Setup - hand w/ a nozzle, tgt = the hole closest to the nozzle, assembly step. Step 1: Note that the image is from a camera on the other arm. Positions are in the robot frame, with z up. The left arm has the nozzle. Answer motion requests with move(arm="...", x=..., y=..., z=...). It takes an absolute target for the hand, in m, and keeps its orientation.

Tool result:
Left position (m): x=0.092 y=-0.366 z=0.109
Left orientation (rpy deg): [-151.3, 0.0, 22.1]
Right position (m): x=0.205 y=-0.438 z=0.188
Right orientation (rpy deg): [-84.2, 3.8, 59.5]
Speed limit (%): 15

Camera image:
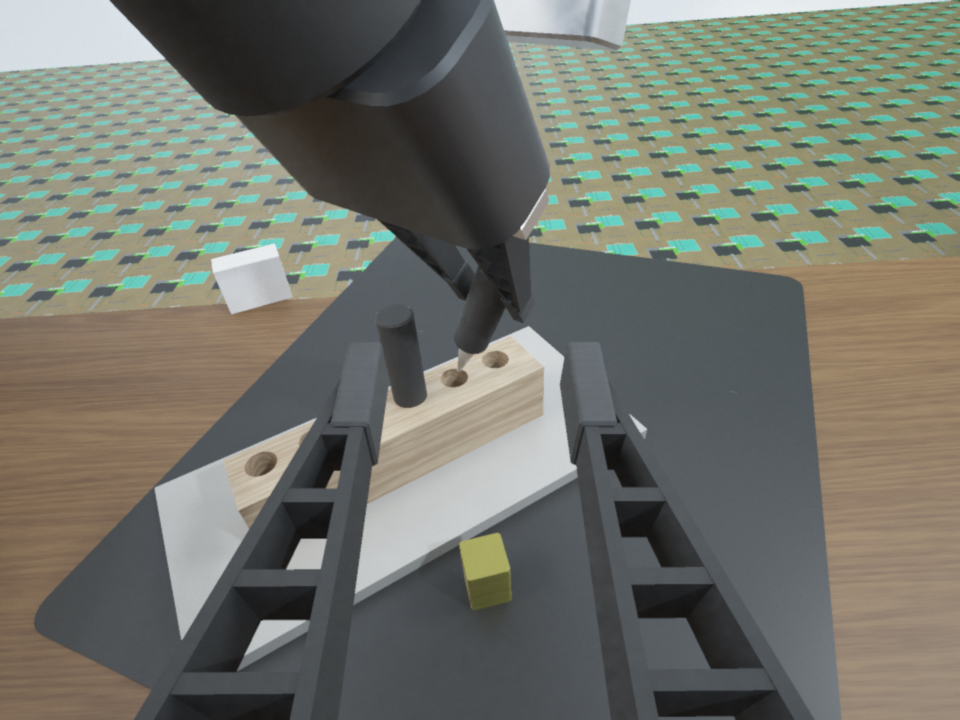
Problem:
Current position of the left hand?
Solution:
x=0.092 y=-0.366 z=0.109
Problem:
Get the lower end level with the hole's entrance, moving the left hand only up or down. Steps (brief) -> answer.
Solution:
Now at x=0.092 y=-0.366 z=0.109
Move by x=0.000 y=0.000 z=-0.006
x: 0.092 + 0.000 = 0.092
y: -0.366 + 0.000 = -0.366
z: 0.109 - 0.006 = 0.103
Answer: move(arm="left", x=0.092, y=-0.366, z=0.103)
